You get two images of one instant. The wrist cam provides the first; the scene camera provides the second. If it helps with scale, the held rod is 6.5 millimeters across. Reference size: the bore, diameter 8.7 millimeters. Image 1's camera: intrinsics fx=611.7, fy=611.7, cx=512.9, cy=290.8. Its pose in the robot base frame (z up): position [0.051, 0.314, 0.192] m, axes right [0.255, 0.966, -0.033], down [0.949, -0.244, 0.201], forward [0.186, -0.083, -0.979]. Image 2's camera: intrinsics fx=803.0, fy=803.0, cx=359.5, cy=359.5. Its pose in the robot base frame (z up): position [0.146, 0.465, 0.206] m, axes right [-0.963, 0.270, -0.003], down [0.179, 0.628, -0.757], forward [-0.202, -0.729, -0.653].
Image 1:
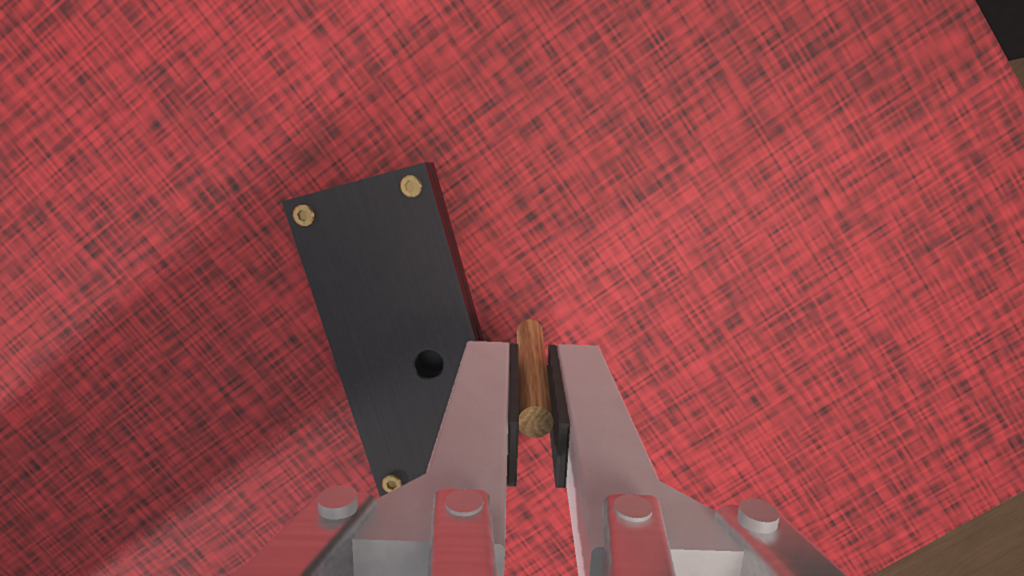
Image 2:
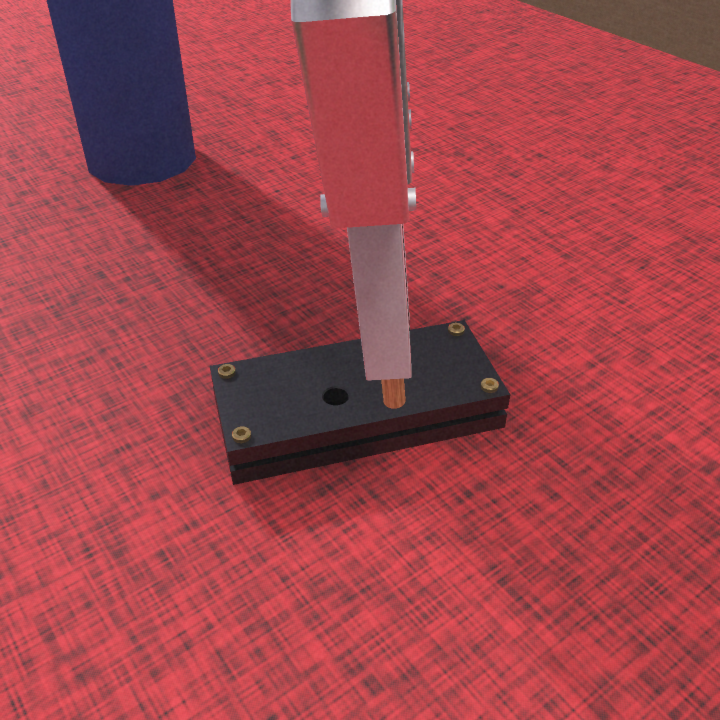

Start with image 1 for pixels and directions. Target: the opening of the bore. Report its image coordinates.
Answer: (428, 365)
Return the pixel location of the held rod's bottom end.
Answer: (529, 331)
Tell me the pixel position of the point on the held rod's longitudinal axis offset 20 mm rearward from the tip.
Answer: (531, 363)
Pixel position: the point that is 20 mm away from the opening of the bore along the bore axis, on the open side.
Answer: (416, 388)
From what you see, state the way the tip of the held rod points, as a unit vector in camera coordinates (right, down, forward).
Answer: [0.00, -0.29, 0.96]
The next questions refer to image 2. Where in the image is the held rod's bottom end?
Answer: (394, 400)
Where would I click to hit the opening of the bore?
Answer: (335, 395)
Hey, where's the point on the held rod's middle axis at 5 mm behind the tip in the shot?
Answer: (393, 388)
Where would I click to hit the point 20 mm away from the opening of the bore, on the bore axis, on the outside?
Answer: (334, 351)
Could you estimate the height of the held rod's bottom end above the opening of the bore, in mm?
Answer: 27
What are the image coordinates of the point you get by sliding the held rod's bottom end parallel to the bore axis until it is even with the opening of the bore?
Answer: (392, 461)
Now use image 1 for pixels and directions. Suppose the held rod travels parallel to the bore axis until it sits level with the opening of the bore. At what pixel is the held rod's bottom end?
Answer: (530, 307)
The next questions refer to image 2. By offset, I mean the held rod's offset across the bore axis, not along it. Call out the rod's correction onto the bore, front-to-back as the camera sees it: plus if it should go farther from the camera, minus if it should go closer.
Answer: +30 mm
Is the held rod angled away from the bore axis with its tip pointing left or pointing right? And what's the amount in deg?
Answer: 5° right
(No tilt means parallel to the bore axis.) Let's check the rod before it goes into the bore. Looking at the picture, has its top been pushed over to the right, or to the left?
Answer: Left
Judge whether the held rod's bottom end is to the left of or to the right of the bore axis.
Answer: right
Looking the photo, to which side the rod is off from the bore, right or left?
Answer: Right
